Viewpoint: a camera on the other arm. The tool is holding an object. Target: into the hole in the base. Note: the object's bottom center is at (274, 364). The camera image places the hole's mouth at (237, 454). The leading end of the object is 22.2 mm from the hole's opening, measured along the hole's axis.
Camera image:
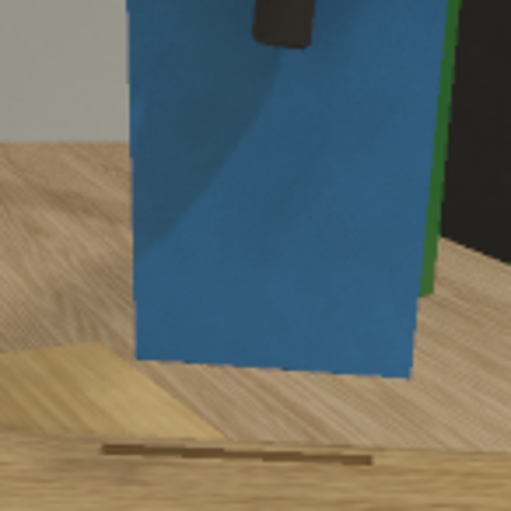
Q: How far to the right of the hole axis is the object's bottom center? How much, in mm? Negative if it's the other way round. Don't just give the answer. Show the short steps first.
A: Bottom at (274, 364), hole at (237, 454)
Gap along the axis ≈ 22.2 mm
Pushed straight in, it lands at (272, 449)
Its miss has a component of 34.0 px to the right
Scale that way ≈ 4.13 px/mm
Offset = 34.0 / 4.13 = 8.2 mm
So: 8.2
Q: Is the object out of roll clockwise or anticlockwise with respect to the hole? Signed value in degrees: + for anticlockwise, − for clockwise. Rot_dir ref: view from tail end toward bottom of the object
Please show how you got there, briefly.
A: Across its bottom, its midline runs from (137, 355) to (410, 374)
Matched to the hole, that would run from (136, 357) to (410, 372)
So it's rolled about 2° clockwise
So: -2
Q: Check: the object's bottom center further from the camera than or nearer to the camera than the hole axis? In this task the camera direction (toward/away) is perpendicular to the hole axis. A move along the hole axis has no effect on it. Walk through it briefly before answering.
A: Bottom at (274, 364), hole at (237, 454)
Gap along the axis ≈ 22.2 mm
Pushed straight in, it lands at (272, 449)
Its miss has a component of 5.5 px further from the camera
Scale that way ≈ 1.65 px/mm
Offset = 5.5 / 1.65 = 3.3 mm
So: Further
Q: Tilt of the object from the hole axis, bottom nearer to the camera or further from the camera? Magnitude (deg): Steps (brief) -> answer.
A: If it were straight, the object would be seen about 71° from end-on
It's seen about 66° from end-on
Its tail end leans 71 - 66 = 5° nearer to the camera, so its bottom points further from the camera
So: 5 degrees further
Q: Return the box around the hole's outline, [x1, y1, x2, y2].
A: [98, 443, 373, 465]
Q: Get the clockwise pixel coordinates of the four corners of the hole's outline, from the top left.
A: (103, 443), (372, 455), (373, 465), (98, 453)
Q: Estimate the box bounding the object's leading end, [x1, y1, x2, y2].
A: [135, 350, 410, 379]
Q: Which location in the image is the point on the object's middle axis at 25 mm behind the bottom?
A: (278, 264)
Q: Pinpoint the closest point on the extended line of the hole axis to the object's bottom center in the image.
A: (239, 368)
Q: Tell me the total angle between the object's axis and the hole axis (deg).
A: 5
